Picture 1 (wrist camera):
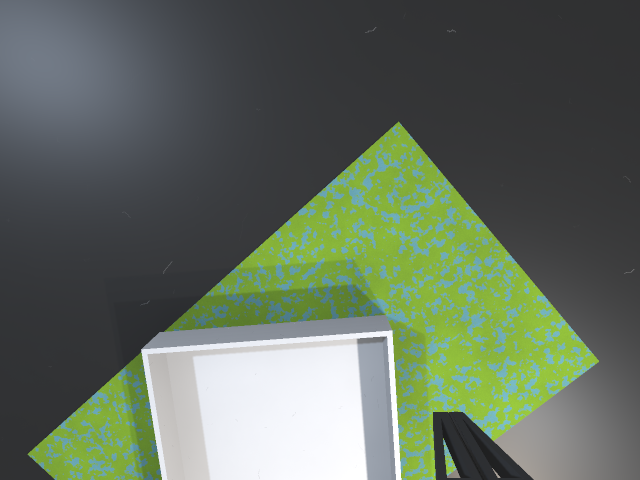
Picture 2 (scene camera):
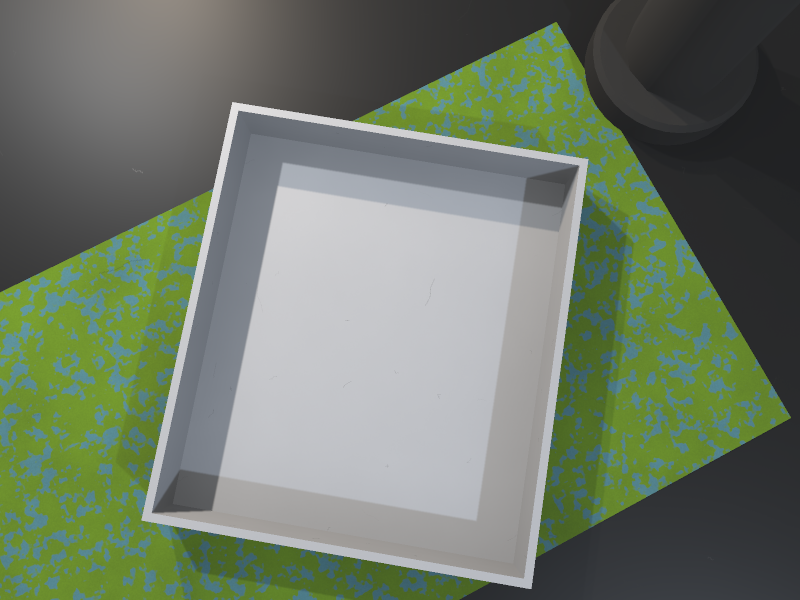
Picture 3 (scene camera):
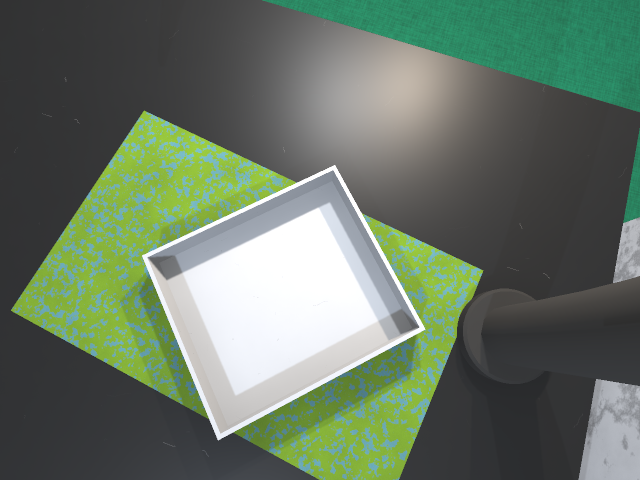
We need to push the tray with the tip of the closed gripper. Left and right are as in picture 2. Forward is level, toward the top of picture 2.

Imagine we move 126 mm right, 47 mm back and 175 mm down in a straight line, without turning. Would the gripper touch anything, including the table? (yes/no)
no
